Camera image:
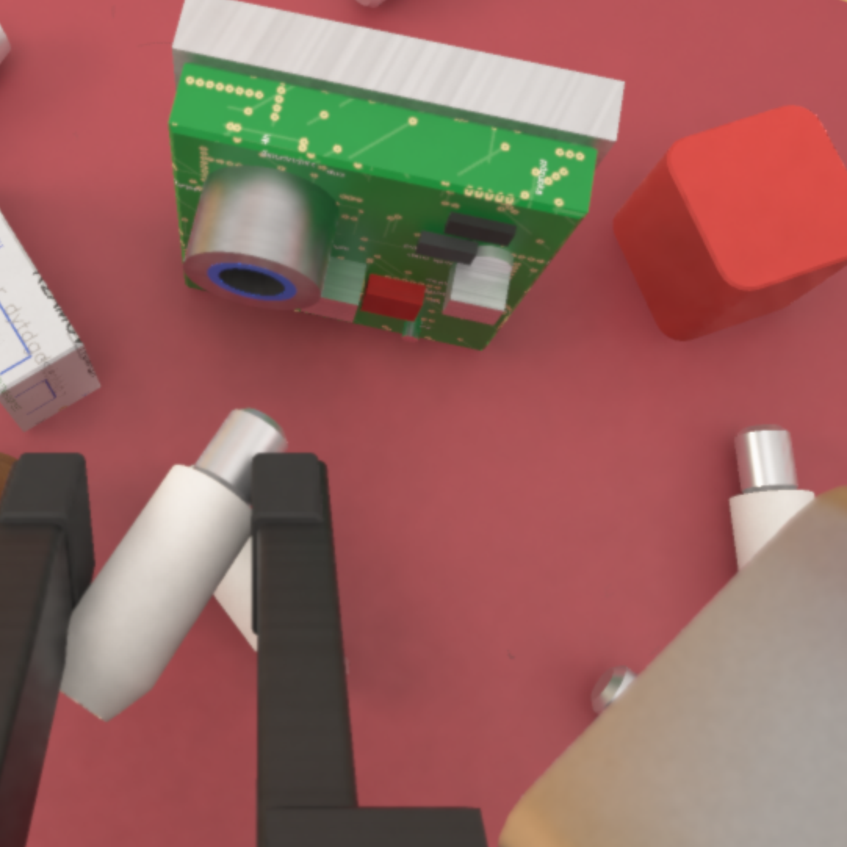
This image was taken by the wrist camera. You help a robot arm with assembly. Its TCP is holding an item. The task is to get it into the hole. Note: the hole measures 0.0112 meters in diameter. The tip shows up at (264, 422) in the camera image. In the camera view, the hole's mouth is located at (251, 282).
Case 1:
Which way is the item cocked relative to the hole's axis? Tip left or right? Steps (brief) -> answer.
Tip at (264, 422)
30 mm back along its center line: (155, 585)
If it were straight, that would be at (221, 615)
The difference has a component of 70.7 px left
At about 6.82 px/mm, that's 70.7 / 6.82 = 10.4 mm
Its rear end leans asin(10.4 / 30) = 20° that way, so its tip points right
=> right
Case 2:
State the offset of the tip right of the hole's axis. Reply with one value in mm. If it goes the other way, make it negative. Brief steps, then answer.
Tip at (264, 422), hole at (251, 282)
Gap along the axis ≈ 23.1 mm
Pushed straight in, it lands at (295, 286)
Its miss has a component of 43.2 px right
Scale that way ≈ 6.17 px/mm
Offset = 43.2 / 6.17 = 7.0 mm
=> 7.0
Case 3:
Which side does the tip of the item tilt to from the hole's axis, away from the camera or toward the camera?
away
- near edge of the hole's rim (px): (253, 270)
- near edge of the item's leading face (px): (267, 415)
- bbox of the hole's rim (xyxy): [218, 267, 285, 295]
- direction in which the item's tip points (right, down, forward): [0.53, -0.77, 0.35]
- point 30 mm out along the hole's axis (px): (210, 458)
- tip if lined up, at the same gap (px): (220, 416)
